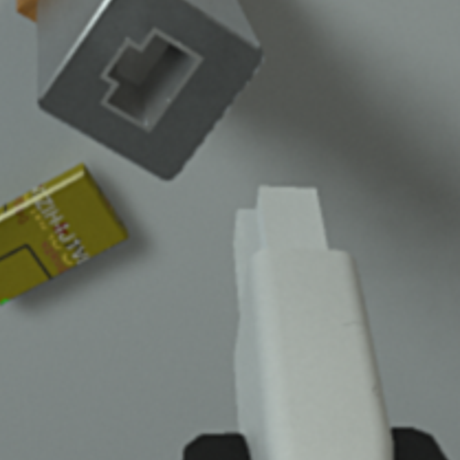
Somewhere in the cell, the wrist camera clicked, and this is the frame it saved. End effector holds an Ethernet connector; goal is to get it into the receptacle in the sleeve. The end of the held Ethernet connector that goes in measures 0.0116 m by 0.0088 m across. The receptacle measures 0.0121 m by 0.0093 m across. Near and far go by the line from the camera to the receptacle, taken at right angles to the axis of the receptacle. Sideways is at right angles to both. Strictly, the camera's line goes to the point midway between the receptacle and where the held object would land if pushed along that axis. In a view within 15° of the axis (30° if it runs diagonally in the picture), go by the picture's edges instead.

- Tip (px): (281, 226)
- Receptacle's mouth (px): (151, 80)
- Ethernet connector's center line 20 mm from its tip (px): (297, 342)
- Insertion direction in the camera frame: [0.02, -0.44, 0.90]
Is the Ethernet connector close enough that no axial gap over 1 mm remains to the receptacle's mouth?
No
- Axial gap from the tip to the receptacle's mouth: 33 mm
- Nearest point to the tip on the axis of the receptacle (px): (178, 191)
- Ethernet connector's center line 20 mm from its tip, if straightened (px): (316, 321)
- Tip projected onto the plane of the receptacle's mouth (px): (237, 111)
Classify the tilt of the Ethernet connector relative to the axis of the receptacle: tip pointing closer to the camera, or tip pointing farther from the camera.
Closer
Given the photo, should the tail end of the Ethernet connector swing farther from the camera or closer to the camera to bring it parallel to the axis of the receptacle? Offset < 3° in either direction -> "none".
Closer
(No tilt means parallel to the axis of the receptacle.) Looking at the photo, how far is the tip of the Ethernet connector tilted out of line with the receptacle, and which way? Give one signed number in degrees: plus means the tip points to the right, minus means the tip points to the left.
7°
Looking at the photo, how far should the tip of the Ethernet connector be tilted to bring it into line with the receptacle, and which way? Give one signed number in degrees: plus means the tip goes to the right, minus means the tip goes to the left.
-7°
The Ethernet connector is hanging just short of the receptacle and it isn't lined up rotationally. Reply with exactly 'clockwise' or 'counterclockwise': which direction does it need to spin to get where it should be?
clockwise
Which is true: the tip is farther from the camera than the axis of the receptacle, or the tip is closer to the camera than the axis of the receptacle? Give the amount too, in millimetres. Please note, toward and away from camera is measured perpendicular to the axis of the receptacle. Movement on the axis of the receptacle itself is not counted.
9 mm farther
